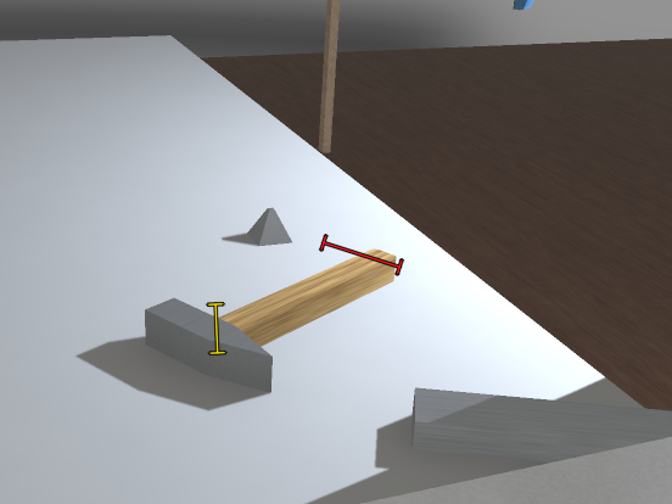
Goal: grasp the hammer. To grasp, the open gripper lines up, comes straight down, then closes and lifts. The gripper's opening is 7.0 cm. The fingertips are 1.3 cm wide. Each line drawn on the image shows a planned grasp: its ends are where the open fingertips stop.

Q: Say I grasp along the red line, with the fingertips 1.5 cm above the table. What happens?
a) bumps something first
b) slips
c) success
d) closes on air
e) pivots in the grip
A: e
